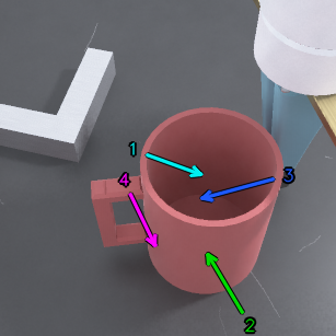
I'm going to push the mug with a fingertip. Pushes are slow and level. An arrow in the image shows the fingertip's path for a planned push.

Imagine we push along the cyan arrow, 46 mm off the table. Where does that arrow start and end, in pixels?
From (147, 155) to (200, 174)

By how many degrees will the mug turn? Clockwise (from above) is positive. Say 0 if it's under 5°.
34
